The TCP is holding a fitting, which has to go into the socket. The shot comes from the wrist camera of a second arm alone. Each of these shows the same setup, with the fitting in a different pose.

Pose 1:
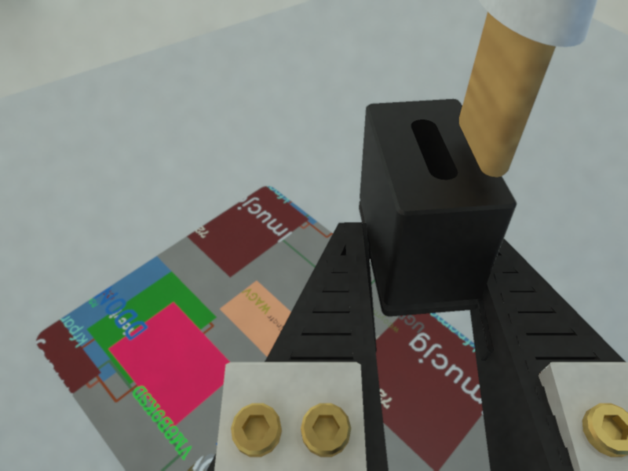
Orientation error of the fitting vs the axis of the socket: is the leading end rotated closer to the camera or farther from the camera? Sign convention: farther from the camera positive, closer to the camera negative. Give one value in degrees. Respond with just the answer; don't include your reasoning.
-1
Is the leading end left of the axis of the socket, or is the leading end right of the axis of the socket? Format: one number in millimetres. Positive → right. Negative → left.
6
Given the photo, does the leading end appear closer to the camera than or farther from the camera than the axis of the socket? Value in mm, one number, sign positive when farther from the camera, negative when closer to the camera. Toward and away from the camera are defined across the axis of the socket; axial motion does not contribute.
-1
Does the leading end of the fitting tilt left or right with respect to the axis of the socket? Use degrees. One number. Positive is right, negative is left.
-2
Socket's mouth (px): (433, 147)

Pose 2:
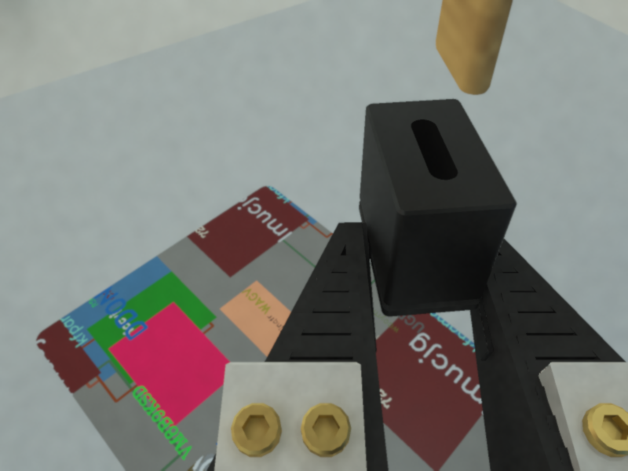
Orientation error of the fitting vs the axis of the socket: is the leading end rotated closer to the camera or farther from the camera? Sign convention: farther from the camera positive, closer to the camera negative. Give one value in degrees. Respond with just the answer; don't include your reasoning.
0
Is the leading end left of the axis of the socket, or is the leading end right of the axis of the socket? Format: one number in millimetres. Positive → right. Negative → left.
1
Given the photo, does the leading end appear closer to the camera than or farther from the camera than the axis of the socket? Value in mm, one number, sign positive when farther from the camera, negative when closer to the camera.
-1
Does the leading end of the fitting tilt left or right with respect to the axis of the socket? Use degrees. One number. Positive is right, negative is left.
0
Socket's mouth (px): (433, 147)

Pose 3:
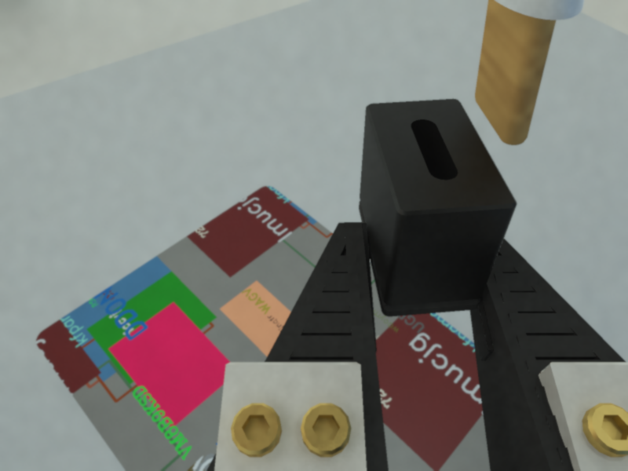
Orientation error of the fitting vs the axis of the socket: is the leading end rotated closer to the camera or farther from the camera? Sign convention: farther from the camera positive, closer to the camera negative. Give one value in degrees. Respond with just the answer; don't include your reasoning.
2
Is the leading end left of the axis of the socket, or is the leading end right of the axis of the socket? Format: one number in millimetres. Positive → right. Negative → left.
8
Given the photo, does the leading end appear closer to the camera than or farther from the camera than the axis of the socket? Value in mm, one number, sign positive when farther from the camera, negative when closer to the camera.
7
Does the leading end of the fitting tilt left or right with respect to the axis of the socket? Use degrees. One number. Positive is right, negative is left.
5
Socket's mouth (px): (433, 147)

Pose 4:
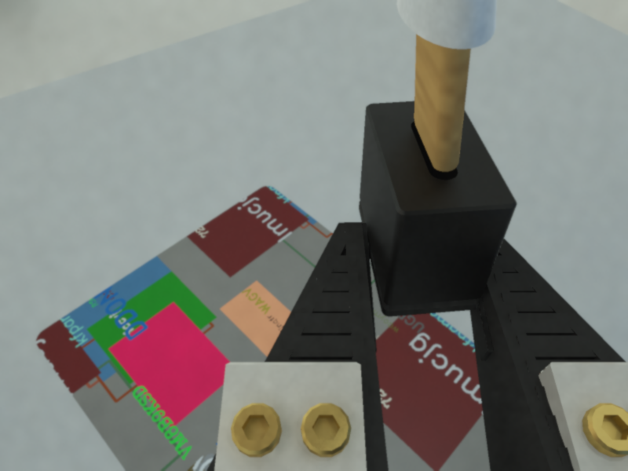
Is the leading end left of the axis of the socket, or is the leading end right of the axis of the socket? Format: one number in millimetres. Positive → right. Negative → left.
0
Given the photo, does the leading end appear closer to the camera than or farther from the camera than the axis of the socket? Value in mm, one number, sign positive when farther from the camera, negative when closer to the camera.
0
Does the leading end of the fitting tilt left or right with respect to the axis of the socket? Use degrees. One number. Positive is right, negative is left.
6
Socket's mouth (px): (433, 147)

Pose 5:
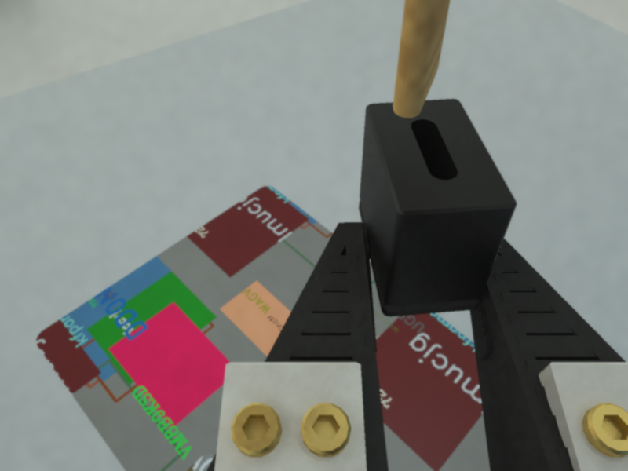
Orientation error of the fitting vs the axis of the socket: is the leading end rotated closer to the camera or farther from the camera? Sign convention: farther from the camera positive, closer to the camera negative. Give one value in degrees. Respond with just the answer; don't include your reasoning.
0
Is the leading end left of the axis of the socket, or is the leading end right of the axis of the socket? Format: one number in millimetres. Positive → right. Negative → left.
-4
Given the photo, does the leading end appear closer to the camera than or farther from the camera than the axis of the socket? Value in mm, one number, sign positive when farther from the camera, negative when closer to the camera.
-2
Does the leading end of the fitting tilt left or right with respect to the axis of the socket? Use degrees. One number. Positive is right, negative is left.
0
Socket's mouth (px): (433, 147)

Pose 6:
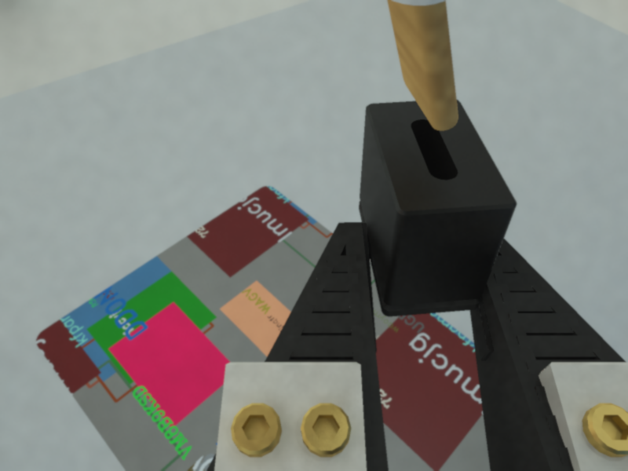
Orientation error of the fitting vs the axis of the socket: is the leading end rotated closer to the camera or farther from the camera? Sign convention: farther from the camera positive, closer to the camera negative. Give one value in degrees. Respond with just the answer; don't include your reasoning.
10
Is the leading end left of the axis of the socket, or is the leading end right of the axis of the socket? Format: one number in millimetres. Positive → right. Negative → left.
-2
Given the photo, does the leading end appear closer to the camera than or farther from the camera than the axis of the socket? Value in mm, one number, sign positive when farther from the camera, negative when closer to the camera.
0
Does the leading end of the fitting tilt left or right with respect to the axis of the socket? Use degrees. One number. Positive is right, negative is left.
15
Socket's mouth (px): (433, 147)

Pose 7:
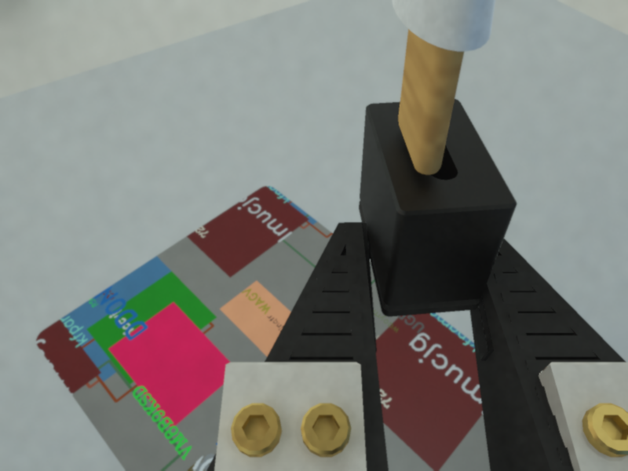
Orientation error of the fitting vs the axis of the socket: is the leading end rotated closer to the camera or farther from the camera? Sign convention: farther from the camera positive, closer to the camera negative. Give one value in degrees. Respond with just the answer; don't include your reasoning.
0
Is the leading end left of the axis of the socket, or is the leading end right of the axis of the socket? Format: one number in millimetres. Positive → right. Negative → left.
-2
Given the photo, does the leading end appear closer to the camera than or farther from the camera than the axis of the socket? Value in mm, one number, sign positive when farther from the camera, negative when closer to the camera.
-2
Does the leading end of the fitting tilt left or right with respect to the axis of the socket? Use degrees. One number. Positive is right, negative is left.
1
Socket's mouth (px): (433, 147)

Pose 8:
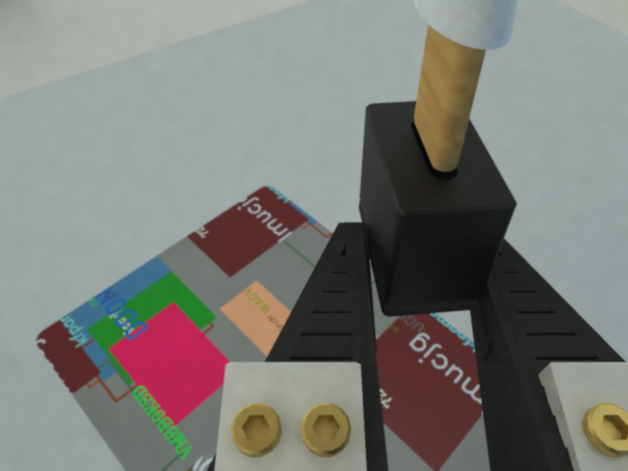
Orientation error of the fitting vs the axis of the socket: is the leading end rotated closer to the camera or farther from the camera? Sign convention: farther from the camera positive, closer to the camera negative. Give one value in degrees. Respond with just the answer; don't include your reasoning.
0
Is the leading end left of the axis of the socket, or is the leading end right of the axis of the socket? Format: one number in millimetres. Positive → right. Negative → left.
0
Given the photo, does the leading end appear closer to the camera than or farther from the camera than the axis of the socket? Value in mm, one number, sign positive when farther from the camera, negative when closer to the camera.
0
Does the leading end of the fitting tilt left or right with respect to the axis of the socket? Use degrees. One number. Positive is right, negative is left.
0
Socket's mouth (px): (433, 147)
